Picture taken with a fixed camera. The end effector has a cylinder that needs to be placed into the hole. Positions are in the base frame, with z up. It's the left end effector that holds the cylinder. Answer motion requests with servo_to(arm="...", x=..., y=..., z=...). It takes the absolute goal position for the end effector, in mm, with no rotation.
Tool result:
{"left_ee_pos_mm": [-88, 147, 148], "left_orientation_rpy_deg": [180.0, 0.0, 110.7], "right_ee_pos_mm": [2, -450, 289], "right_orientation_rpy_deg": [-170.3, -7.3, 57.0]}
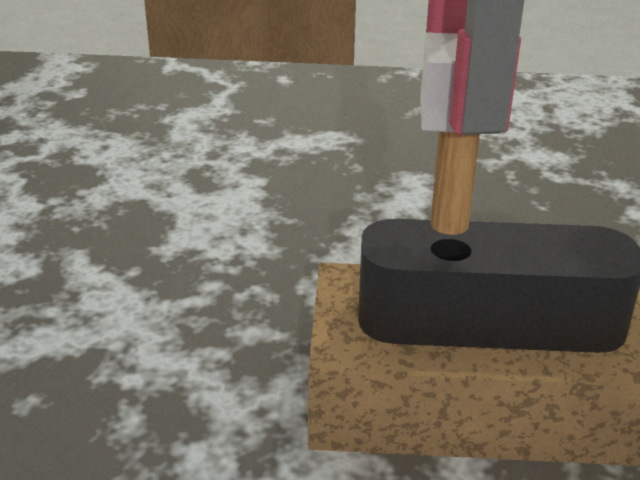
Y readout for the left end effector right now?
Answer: 147 mm
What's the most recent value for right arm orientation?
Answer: [-170.3, -7.3, 57.0]
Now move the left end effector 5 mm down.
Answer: servo_to(arm="left", x=-88, y=147, z=143)
